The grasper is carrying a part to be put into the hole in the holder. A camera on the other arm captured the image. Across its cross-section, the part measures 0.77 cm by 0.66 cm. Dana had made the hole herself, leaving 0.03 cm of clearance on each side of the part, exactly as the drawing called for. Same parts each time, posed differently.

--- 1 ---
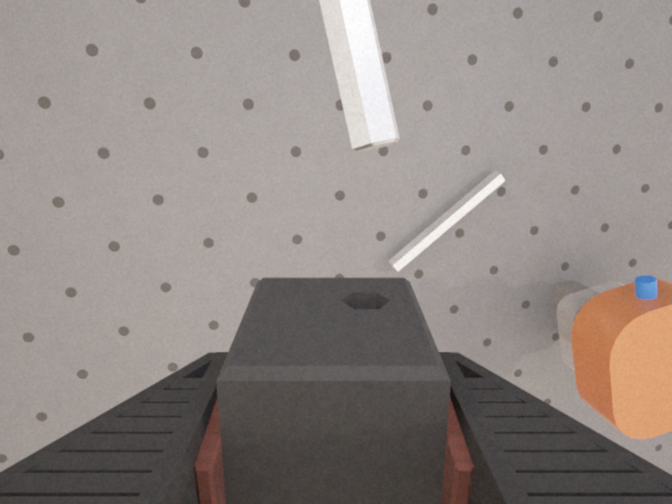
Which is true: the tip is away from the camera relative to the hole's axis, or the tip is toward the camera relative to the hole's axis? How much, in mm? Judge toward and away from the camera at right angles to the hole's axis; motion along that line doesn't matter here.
Toward, 2.1 mm

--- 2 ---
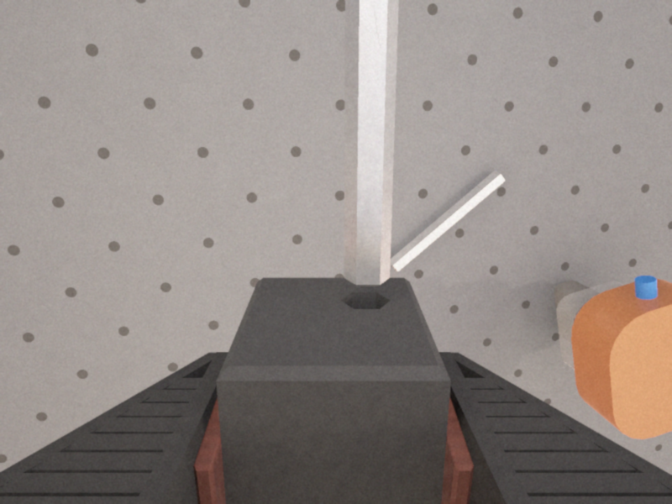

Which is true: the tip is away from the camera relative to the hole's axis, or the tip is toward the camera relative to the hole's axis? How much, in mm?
Away, 0.2 mm

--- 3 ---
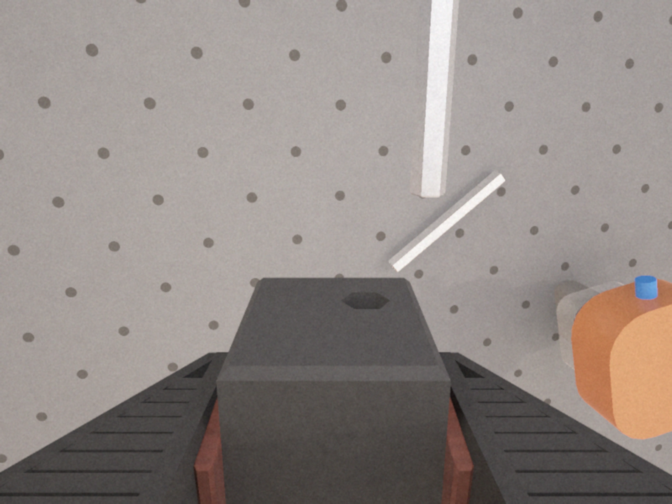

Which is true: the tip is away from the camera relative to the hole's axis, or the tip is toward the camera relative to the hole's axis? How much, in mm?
Away, 30.2 mm

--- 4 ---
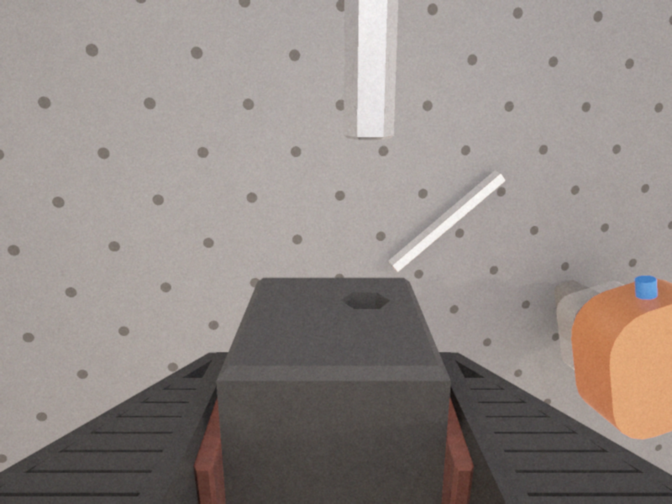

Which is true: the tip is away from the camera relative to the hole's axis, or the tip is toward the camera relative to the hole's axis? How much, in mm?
0.0 mm

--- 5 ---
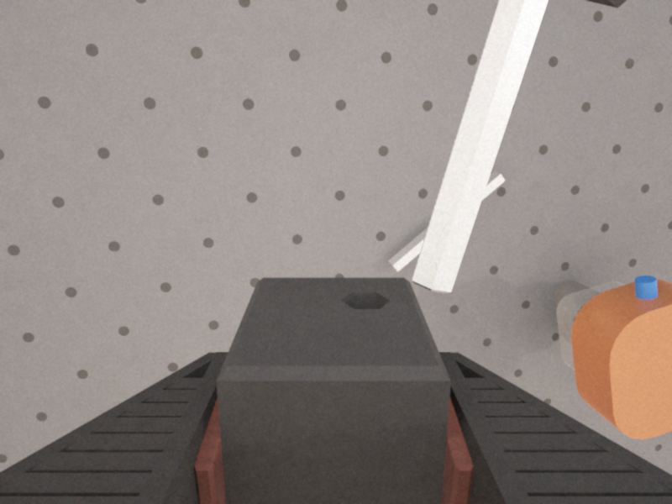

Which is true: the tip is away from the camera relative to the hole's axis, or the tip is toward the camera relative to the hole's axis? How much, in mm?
Away, 2.7 mm

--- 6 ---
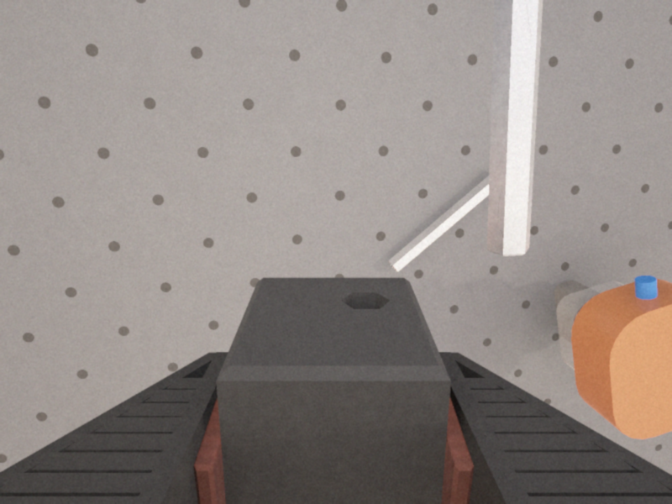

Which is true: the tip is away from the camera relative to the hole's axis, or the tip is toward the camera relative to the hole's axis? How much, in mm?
Away, 14.7 mm

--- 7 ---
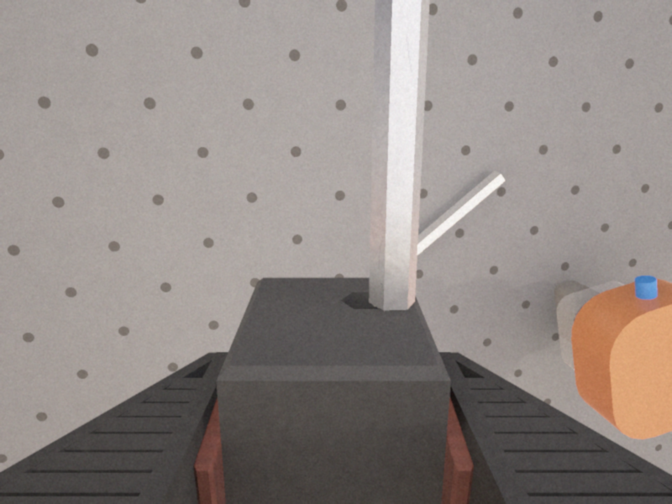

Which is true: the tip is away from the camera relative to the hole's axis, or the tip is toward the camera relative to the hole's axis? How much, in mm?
Toward, 1.7 mm

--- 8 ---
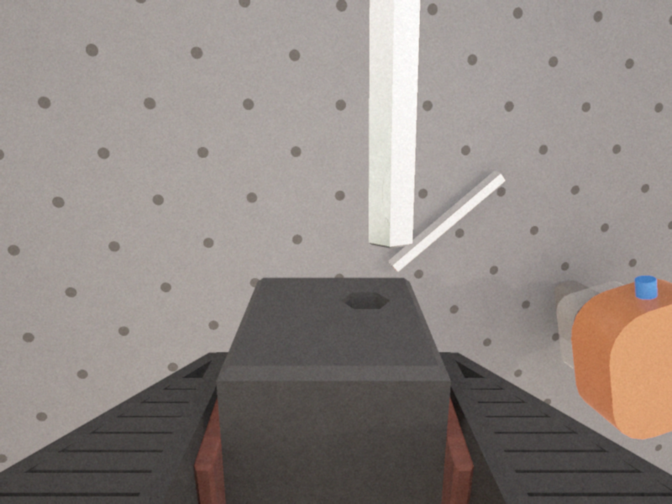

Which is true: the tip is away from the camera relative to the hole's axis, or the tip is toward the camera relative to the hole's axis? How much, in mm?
Toward, 2.6 mm
